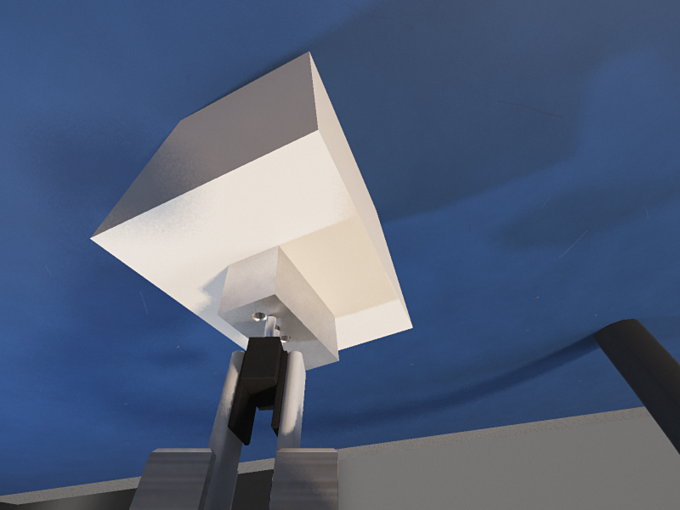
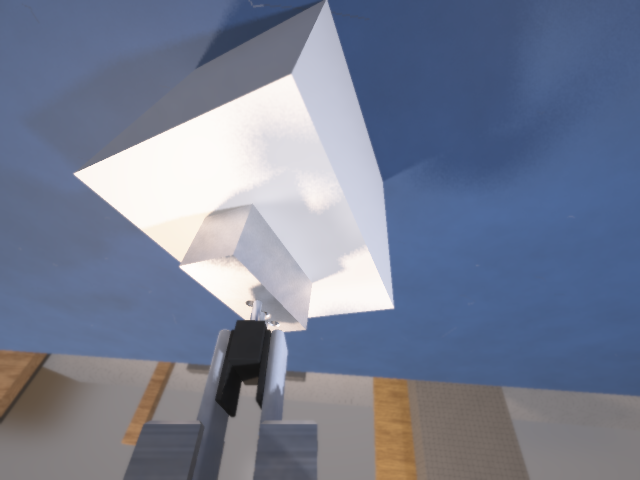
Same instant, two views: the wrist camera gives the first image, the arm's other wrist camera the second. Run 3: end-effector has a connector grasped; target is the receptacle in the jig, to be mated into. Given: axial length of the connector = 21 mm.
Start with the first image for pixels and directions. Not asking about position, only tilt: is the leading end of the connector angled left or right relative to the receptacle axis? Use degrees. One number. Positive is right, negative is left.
+4

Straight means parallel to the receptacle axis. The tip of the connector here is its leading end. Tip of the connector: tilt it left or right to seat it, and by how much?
Left by 4°

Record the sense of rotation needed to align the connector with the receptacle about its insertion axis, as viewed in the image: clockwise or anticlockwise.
anticlockwise

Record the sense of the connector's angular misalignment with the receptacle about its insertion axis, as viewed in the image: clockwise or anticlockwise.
clockwise

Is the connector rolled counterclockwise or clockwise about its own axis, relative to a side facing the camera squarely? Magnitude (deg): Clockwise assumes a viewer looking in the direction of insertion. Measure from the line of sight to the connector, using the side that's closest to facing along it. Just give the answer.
13 deg counterclockwise

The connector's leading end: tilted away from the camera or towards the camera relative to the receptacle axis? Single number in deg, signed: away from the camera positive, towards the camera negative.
-2

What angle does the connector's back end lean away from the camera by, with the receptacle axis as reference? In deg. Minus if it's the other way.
+2

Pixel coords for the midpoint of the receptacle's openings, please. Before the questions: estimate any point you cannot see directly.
[272, 328]

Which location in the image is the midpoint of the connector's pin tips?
[275, 331]

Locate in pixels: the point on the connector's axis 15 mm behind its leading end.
[268, 374]

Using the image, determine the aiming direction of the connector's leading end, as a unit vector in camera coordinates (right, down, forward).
[-0.02, -0.71, 0.70]

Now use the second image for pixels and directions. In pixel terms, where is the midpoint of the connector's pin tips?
[261, 313]

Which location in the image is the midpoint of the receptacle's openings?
[263, 314]

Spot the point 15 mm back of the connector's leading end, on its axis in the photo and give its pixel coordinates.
[254, 354]

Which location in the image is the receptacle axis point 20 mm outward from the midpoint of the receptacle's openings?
[249, 369]

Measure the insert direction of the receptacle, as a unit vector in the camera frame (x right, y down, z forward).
[0.10, -0.74, 0.66]

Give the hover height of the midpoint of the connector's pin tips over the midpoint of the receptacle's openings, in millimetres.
0

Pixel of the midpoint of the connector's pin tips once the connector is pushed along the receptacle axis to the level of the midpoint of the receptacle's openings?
[261, 312]

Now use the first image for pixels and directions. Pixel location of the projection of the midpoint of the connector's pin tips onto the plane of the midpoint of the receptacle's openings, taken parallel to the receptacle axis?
[275, 330]
